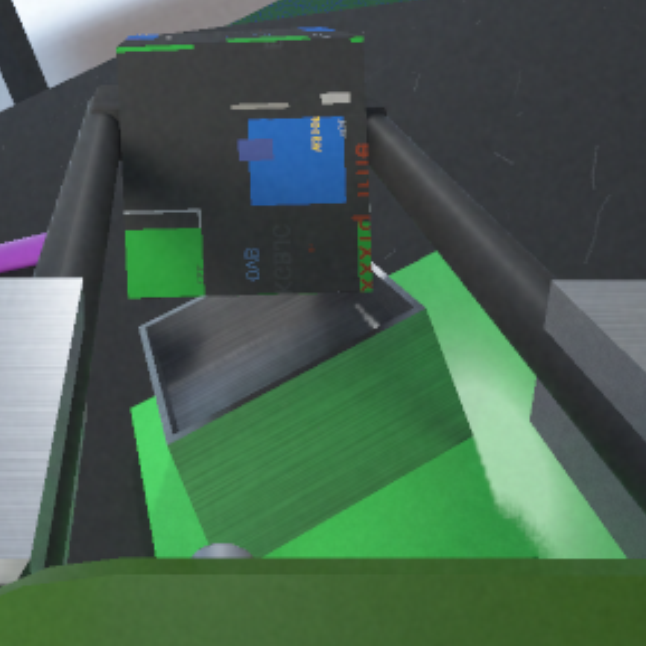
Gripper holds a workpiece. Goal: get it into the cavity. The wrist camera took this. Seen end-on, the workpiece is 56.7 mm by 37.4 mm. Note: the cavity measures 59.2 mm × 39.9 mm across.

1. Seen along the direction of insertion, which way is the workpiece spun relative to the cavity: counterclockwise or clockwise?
It's spun clockwise.

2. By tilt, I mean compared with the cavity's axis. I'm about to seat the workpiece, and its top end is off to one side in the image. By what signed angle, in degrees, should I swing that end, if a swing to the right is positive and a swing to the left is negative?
-19°

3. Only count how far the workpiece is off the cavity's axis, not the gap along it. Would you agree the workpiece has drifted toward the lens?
No

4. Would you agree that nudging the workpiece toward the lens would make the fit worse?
No

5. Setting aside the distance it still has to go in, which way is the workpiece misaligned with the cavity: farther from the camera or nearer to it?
Farther

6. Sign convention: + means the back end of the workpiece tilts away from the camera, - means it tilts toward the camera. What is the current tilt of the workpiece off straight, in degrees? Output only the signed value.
+3

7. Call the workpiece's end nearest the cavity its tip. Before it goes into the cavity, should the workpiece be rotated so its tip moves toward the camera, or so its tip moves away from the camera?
It should be rotated so its tip moves away from the camera.
